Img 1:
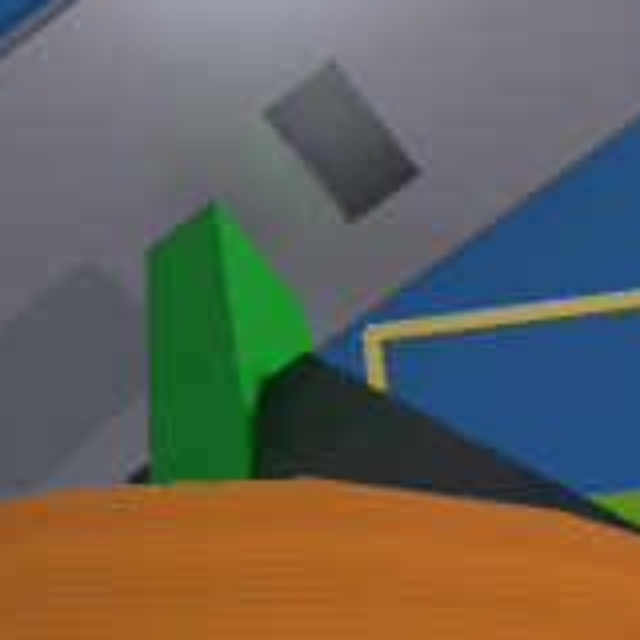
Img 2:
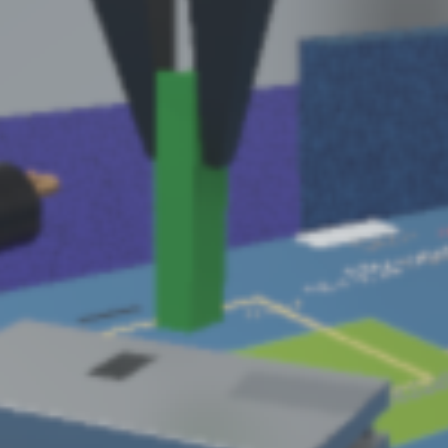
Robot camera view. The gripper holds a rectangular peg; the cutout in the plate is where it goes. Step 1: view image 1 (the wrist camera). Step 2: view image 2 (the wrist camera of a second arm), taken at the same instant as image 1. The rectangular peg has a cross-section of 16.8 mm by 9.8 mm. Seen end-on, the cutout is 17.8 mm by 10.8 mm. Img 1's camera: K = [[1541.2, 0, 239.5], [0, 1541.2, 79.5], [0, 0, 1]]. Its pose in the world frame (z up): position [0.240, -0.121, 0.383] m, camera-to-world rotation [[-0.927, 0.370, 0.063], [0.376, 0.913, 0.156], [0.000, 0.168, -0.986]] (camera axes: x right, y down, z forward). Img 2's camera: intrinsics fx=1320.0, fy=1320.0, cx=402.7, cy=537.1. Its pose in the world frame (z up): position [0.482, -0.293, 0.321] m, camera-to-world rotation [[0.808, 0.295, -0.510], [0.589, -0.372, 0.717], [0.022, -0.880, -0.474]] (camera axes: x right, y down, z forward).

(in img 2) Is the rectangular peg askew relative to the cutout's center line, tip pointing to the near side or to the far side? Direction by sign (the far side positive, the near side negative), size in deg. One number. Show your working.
If it were straight, the rectangular peg would be seen about 71° from end-on
It's seen about 77° from end-on
Its back end leans 77 - 71 = 6° to the far side, so its tip points to the near side
Answer: -6
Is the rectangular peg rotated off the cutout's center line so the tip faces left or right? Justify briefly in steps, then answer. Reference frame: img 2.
Tip at (189, 324)
50 mm back along its center line: (193, 109)
If it were straight, that would be at (177, 111)
The difference has a component of 17.1 px right
At about 4.45 px/mm, that's 17.1 / 4.45 = 3.8 mm
Its back end leans asin(3.8 / 50) = 4° that way, so its tip points left
Answer: left
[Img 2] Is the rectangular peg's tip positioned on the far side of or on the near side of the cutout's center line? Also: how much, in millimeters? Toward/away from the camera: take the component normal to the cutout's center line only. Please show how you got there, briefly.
Img 2: tip at (189, 324), cutout at (122, 365)
Img 1: tip at (225, 278), cutout at (341, 143)
Let g be the gap along the axis, d the offset away from img 2's camera, and s the offset to the right in img 2
s ≈ 17.1 mm
In img 2 it looks 9.1 mm out along the axis: 0.94 g + 0.35 d - 0.01 s = 9.1
In img 1 it looks -17.2 mm across the axis (right is positive): 0.78 d - 0.62 s = -17.2
Solving: g = 13.0 mm, d = -8.5 mm
Answer: near side, 8.5 mm
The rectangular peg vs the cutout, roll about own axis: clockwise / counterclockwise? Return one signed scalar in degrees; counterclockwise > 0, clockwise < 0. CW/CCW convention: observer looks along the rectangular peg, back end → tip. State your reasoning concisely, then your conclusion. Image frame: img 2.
Across its tip, its midline runs from (172, 321) to (207, 327)
Matched to the cutout, that would run from (172, 321) to (207, 327)
So it's rolled about 0°
Answer: 0
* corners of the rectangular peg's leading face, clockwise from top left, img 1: (145, 249), (215, 199), (302, 306), (234, 355)
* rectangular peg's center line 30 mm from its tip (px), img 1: (242, 403)
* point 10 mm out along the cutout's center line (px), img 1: (347, 161)
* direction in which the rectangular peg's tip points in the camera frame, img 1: [-0.06, -0.27, 0.96]
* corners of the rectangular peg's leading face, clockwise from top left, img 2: (154, 327), (189, 315), (224, 321), (190, 333)
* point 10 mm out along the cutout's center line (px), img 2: (118, 327)
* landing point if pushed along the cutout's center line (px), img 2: (192, 374)
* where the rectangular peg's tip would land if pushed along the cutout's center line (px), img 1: (226, 247)
